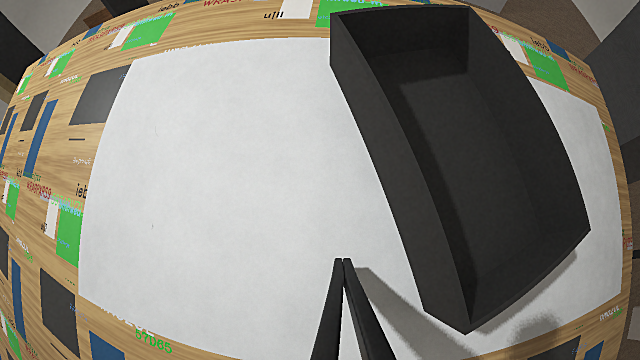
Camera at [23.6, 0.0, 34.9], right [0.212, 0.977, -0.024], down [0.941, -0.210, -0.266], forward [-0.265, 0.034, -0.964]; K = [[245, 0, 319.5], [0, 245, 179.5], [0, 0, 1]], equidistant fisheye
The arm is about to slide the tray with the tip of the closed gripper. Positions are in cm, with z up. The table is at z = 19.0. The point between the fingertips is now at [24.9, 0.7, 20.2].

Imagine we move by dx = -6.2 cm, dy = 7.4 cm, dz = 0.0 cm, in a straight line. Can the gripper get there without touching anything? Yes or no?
No

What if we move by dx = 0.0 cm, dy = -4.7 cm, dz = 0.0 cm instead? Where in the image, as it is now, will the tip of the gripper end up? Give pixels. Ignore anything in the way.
[266, 279]

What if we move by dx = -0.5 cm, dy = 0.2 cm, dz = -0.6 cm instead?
[343, 255]

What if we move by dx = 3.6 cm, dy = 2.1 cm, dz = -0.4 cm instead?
[387, 309]
